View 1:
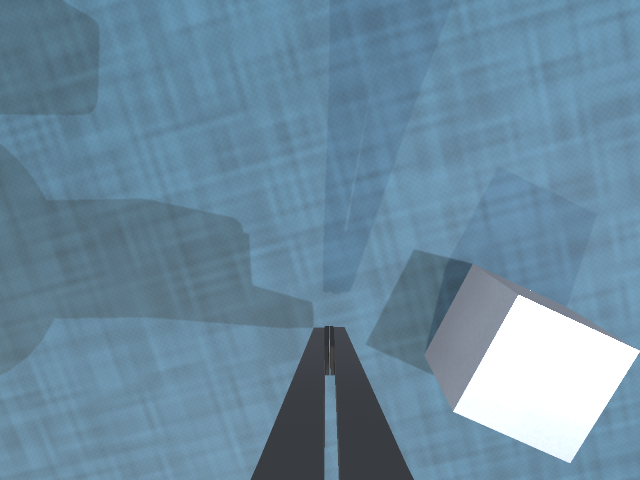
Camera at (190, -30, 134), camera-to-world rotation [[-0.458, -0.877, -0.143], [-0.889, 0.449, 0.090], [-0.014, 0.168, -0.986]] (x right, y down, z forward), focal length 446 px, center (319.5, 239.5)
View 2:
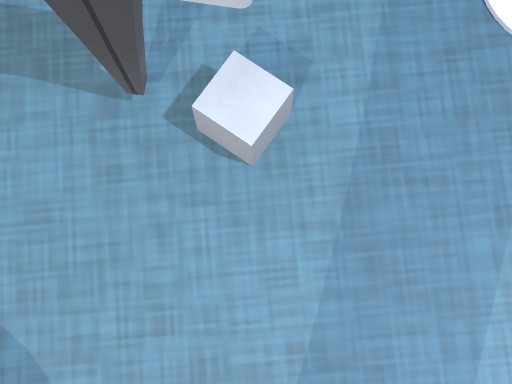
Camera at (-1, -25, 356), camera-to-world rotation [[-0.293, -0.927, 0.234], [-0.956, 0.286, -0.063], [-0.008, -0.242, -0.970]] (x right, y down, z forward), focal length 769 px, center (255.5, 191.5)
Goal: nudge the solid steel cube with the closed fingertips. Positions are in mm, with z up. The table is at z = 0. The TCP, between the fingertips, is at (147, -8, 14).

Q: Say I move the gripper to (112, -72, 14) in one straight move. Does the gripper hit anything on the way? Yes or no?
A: Yes
